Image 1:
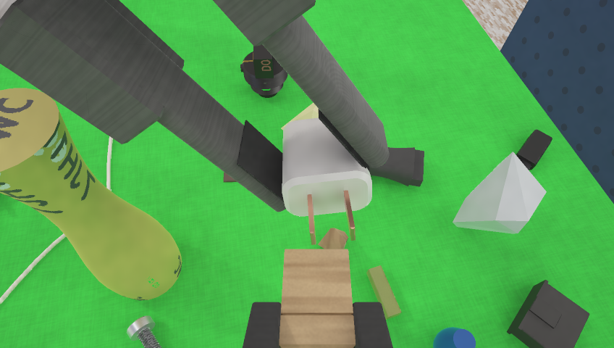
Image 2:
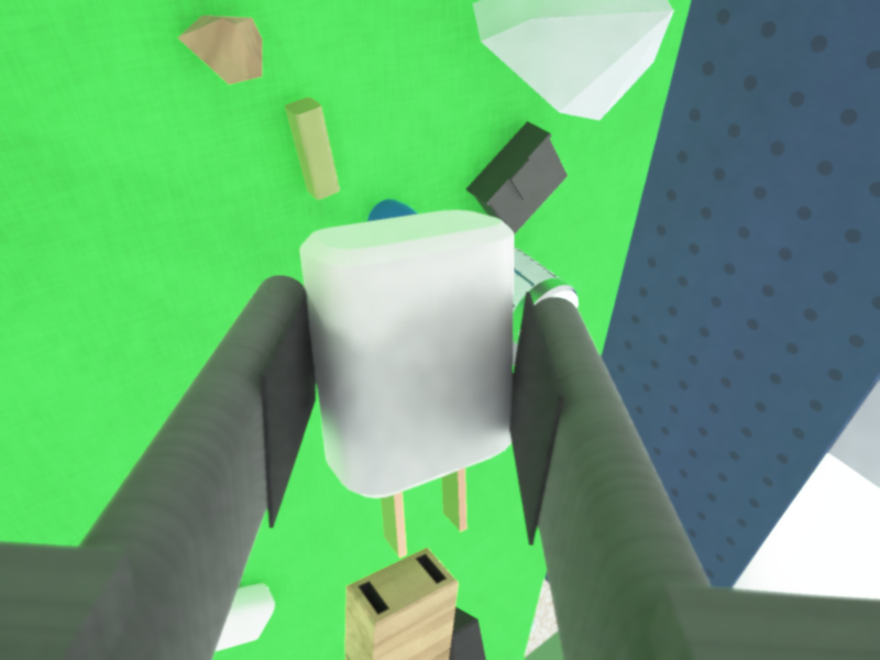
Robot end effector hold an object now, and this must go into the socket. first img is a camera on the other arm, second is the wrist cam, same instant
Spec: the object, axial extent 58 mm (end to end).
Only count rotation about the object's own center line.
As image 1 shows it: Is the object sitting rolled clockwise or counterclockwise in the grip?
Clockwise
